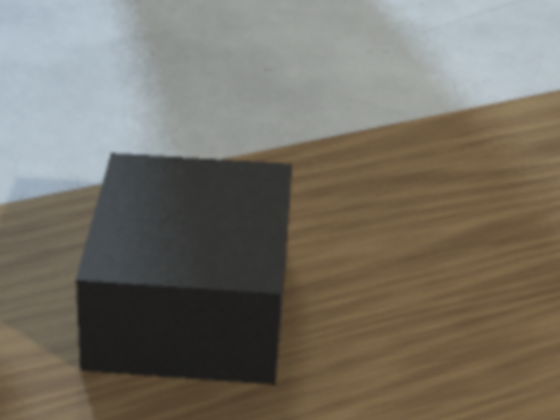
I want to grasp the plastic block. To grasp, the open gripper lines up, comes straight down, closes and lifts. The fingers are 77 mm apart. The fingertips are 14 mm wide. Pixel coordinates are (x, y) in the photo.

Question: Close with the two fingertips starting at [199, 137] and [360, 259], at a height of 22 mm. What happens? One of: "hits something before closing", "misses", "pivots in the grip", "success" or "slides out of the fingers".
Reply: slides out of the fingers
